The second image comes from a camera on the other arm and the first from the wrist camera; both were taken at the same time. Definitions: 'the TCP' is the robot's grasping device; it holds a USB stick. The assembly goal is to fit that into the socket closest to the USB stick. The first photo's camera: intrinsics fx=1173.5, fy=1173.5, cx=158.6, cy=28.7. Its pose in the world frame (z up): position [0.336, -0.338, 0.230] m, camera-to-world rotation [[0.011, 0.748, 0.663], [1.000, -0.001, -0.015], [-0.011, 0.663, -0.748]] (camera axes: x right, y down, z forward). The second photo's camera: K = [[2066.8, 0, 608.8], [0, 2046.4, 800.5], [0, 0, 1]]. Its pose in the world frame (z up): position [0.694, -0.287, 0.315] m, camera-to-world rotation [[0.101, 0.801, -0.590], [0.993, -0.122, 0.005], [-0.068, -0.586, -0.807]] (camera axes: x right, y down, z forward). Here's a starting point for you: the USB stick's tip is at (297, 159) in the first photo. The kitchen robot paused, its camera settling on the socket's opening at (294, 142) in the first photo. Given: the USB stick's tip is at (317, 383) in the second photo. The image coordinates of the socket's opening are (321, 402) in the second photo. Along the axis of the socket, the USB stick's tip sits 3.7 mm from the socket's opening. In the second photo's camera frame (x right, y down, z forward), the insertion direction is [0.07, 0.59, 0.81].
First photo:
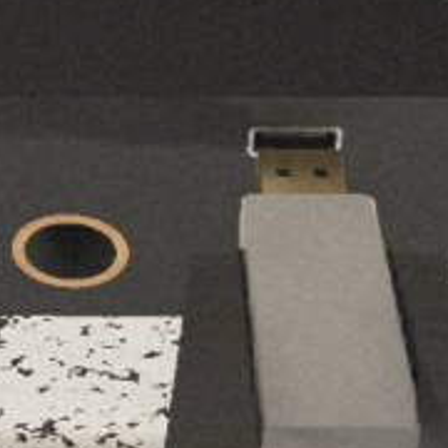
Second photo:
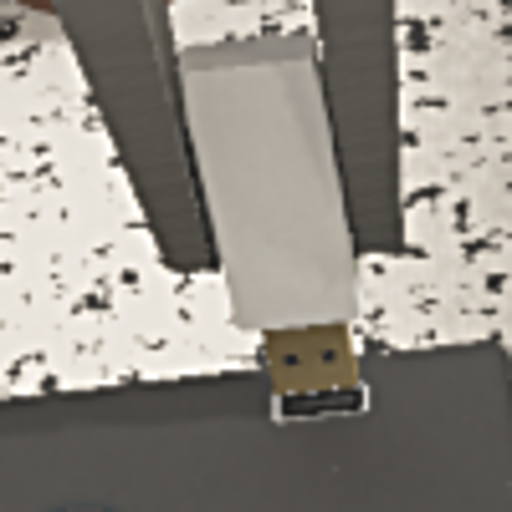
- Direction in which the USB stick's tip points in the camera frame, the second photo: [0.08, 0.70, 0.71]
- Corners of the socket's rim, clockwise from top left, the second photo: (278, 396), (363, 386), (364, 409), (278, 419)
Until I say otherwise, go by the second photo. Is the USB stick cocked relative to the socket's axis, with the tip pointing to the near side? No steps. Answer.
Yes
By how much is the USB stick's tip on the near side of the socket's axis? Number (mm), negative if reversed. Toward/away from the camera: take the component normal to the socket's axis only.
0
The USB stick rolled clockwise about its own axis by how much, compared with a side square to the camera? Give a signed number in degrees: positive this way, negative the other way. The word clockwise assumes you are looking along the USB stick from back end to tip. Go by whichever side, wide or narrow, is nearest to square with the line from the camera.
+8
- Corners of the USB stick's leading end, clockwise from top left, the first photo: (257, 147), (339, 147), (337, 171), (256, 171)
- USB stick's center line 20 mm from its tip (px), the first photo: (311, 256)
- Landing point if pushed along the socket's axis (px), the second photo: (321, 401)
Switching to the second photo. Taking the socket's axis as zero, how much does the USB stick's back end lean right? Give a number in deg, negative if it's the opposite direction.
+1
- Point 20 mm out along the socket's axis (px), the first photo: (305, 249)
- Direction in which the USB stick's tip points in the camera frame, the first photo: [0.01, -0.55, 0.84]
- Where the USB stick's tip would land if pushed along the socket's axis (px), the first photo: (295, 141)
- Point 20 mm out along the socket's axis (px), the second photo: (294, 295)
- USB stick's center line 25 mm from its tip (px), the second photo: (284, 229)
